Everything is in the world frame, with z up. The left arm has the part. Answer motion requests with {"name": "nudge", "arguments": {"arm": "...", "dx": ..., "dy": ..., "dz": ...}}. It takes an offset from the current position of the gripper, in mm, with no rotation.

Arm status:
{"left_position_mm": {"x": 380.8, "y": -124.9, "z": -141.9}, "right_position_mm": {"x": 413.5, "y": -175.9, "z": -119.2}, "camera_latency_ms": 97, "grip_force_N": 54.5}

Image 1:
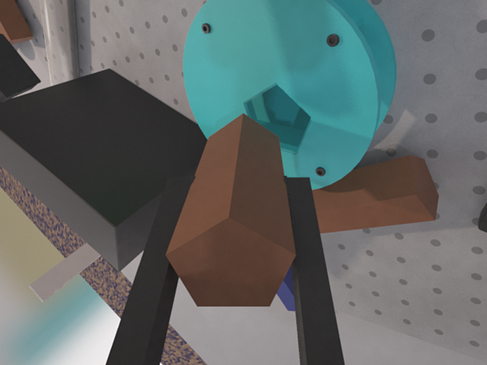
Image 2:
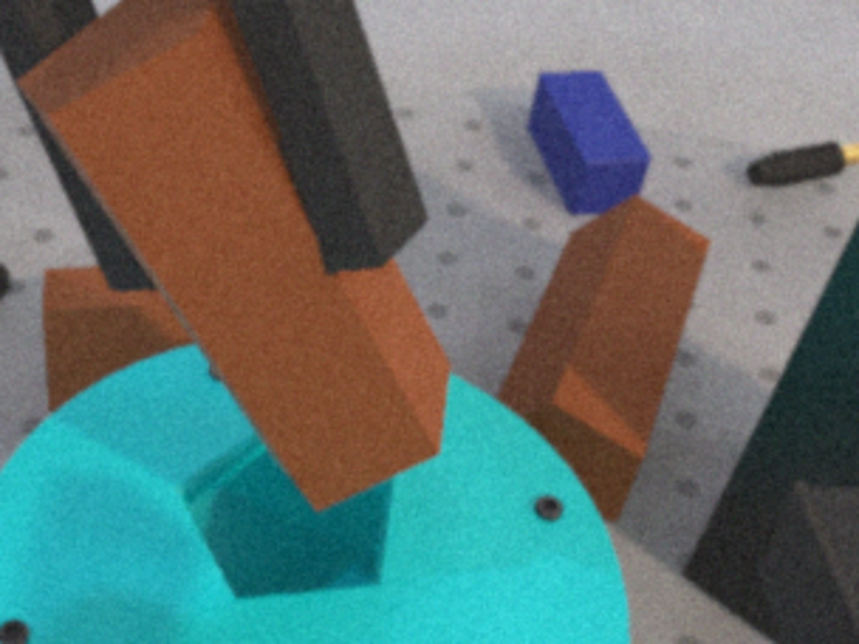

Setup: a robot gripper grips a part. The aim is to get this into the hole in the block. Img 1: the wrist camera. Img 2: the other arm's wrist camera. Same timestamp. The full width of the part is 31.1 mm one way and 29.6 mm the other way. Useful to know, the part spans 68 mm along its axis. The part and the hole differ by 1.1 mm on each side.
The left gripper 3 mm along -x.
{"name": "nudge", "arguments": {"arm": "left", "dx": -3.0, "dy": 0.0, "dz": 0.0}}
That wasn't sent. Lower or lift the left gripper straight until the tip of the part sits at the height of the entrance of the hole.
{"name": "nudge", "arguments": {"arm": "left", "dx": 0.0, "dy": 0.0, "dz": -16.4}}
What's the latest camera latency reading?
97 ms
